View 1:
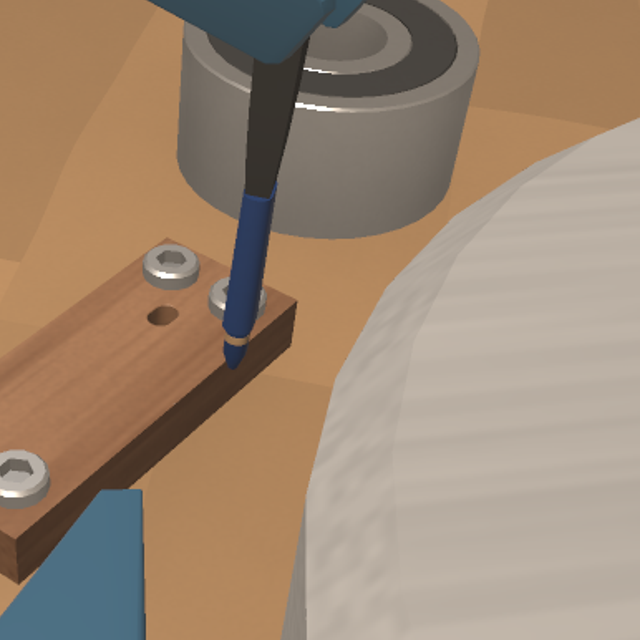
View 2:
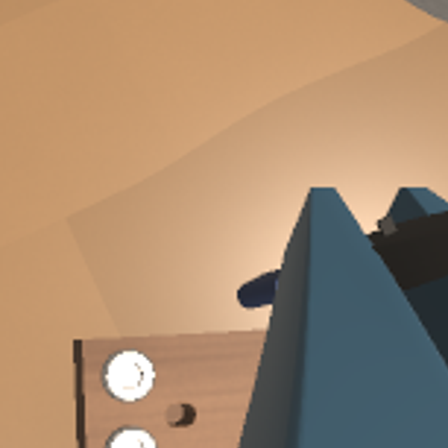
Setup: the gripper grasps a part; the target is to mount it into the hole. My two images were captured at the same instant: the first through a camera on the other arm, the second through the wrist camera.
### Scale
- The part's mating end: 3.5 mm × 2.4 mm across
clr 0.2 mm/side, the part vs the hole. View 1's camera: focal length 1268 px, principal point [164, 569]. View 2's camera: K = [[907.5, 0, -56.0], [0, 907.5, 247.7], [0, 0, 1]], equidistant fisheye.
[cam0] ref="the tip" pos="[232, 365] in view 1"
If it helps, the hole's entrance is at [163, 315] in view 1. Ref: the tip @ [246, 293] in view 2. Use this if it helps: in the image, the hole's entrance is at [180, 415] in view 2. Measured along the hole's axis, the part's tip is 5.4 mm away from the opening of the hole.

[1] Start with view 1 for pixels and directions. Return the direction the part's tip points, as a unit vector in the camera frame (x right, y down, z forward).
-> [-0.09, 0.71, 0.70]
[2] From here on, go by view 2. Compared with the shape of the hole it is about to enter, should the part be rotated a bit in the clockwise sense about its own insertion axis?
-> Yes
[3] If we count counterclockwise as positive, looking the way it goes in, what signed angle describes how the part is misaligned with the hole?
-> 24°
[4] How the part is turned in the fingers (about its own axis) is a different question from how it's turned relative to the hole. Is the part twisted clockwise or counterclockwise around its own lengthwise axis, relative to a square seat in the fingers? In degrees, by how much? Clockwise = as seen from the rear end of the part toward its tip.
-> Counterclockwise, 25°
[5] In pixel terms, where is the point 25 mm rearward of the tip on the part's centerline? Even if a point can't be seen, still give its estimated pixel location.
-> [314, 277]
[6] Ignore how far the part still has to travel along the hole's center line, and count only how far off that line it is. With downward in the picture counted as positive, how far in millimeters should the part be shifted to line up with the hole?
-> +15.1 mm
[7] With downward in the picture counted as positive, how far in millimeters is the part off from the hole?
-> -15.1 mm
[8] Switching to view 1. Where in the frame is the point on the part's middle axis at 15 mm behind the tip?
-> [253, 235]
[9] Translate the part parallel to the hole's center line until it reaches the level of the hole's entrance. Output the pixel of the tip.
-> [228, 404]
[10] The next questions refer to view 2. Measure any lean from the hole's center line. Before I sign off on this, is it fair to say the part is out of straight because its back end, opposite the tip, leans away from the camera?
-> No
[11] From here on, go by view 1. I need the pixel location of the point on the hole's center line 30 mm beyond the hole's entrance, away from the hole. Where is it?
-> [175, 62]
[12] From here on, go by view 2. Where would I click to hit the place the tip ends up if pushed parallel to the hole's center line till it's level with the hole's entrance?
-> [231, 296]
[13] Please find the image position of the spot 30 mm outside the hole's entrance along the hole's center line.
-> [268, 434]
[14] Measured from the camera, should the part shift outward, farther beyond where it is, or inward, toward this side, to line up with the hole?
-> Inward
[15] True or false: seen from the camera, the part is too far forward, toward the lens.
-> False
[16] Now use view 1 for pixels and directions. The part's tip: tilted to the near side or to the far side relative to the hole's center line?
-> Near side
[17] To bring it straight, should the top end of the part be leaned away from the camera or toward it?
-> Lean it 4 degrees toward the camera.
